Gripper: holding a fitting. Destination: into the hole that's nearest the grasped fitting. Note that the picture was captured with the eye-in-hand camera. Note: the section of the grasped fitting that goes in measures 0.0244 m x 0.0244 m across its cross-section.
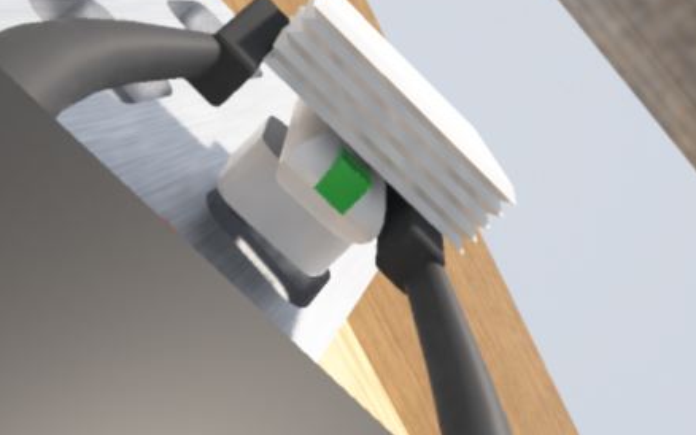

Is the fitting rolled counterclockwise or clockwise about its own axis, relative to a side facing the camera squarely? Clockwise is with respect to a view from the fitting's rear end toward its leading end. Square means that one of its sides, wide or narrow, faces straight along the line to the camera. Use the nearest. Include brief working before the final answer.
Across its leading end, its midline runs from (223, 172) to (317, 258)
Square to the camera, that would run from (225, 169) to (316, 261)
So it's rolled about 10° counterclockwise
Answer: Counterclockwise
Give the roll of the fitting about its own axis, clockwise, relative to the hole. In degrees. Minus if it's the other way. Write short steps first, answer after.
Across its leading end, its midline runs from (223, 172) to (317, 258)
Matched to the hole, that would run from (226, 169) to (315, 262)
So it's rolled about 13° counterclockwise
Answer: -13
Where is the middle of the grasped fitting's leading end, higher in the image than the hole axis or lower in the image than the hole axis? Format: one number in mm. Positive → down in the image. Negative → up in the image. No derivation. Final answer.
-3.1
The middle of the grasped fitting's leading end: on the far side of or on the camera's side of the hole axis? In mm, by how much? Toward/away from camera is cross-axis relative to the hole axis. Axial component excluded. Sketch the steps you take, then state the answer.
Leading end at (270, 215), hole at (272, 237)
Gap along the axis ≈ 3.9 mm
Pushed straight in, it lands at (255, 229)
Its miss has a component of 7.1 px towards the camera
Scale that way ≈ 2.18 px/mm
Offset = 7.1 / 2.18 = 3.3 mm
Answer: 3.3 mm to the camera's side
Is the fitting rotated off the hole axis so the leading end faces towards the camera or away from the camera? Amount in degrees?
5° towards
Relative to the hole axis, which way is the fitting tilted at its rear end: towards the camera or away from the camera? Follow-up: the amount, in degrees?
5° away
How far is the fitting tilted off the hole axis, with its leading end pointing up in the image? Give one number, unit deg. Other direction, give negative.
-3
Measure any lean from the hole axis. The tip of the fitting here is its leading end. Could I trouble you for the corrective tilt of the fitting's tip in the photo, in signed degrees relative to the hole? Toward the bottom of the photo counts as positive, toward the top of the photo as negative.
-3°
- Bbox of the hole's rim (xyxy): [196, 171, 336, 317]
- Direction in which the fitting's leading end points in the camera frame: [-0.71, 0.70, 0.08]
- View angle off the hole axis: 67°
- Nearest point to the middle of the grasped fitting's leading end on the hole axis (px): (287, 224)
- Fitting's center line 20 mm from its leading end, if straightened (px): (351, 143)
